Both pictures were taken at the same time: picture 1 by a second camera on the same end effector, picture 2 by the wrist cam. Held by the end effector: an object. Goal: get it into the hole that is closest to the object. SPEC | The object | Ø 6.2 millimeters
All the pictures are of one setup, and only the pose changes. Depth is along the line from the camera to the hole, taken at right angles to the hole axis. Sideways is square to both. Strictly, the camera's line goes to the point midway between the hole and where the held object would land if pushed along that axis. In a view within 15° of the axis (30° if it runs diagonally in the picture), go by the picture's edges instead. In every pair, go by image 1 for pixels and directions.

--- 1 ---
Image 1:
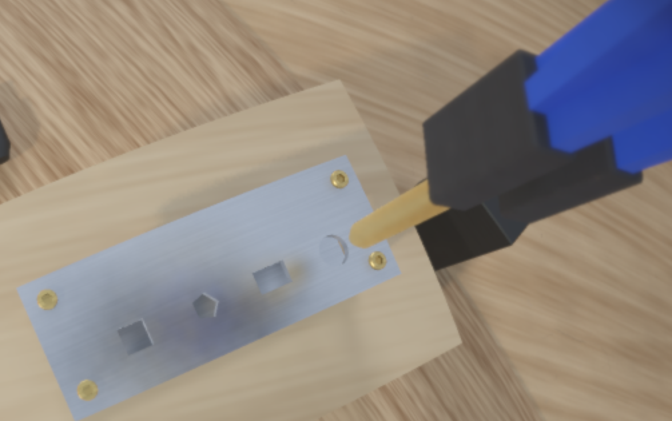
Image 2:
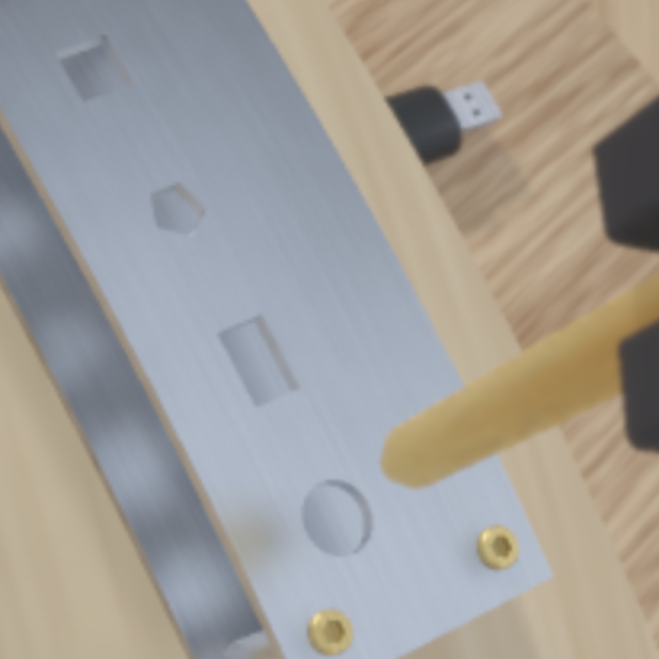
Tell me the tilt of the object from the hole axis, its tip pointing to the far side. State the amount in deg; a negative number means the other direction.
0
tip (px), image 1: (355, 238)
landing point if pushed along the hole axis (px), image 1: (327, 253)

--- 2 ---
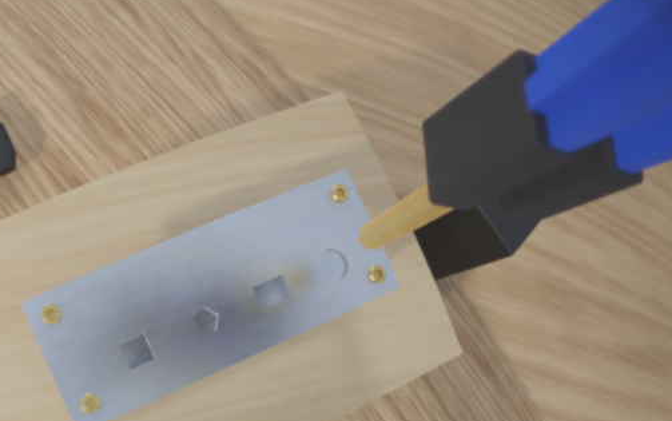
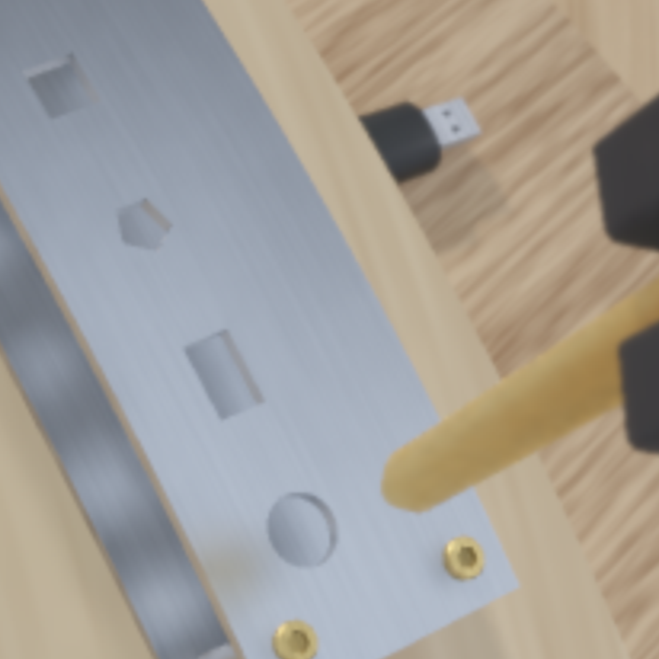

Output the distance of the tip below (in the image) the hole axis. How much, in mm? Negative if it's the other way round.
-1.7

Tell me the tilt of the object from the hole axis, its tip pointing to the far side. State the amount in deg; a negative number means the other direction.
2
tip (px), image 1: (365, 240)
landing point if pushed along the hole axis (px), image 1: (333, 257)

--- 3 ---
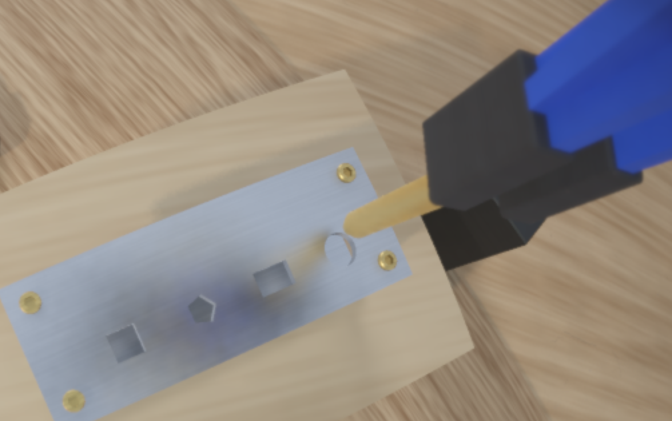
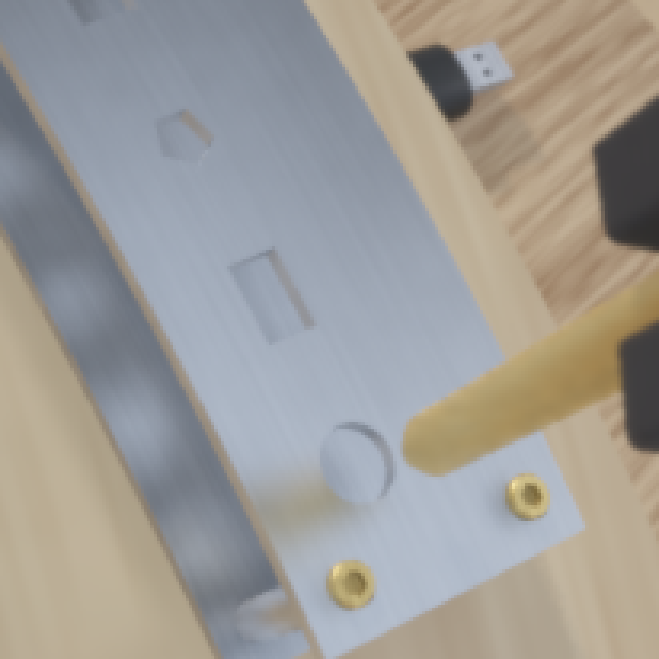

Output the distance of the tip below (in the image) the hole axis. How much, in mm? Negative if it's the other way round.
-3.3
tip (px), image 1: (349, 227)
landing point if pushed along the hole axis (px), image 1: (339, 233)
